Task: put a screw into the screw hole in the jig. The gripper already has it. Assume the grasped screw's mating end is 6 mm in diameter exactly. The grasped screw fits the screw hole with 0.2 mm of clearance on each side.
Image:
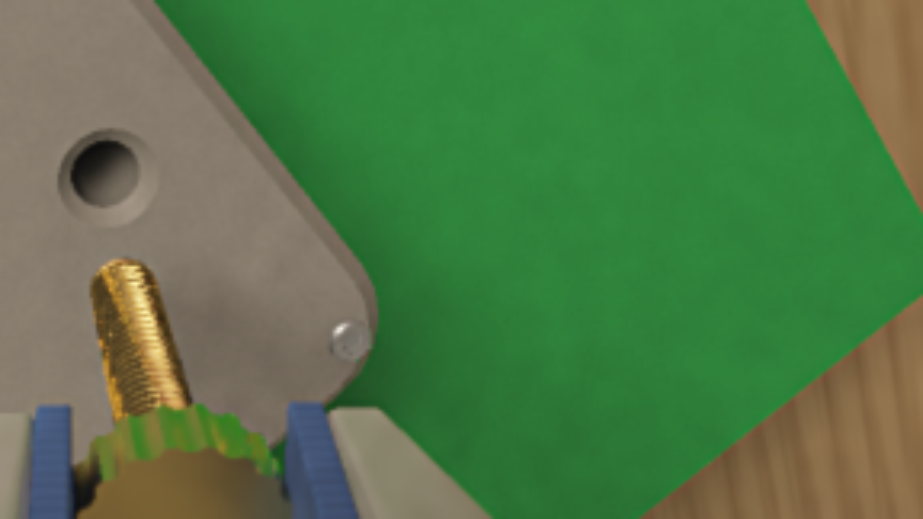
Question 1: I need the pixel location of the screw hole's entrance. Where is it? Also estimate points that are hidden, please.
[108, 178]

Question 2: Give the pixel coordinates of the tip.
[123, 288]

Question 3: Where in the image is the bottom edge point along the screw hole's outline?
[108, 212]

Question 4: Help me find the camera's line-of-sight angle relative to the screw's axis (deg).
25

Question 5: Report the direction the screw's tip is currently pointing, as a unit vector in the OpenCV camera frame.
[-0.11, -0.44, 0.89]

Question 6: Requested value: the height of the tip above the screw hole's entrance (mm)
12

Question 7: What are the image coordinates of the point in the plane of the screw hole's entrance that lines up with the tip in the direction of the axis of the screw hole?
[96, 241]

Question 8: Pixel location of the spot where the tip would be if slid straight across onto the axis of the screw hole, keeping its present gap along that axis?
[137, 221]

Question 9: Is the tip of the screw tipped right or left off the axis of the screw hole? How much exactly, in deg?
6° right

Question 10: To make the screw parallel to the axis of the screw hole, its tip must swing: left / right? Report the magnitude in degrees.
6° left

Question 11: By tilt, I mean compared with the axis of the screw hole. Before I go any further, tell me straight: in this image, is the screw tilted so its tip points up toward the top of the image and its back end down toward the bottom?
Yes

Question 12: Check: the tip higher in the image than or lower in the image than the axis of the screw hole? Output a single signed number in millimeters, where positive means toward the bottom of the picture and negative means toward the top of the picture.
+6

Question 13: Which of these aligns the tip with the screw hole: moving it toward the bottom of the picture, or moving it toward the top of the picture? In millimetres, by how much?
6 mm up
